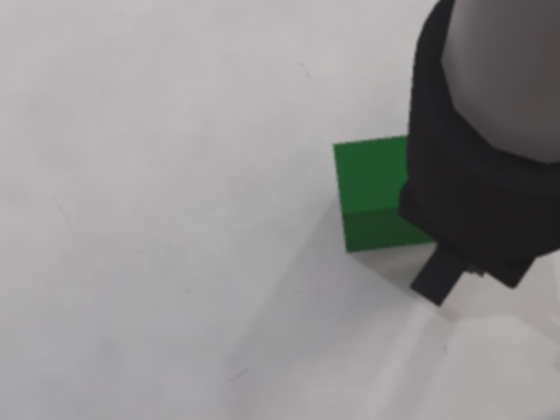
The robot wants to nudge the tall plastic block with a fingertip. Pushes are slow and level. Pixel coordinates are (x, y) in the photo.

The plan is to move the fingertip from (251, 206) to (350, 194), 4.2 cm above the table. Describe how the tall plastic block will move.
It slides along with almost no turn.
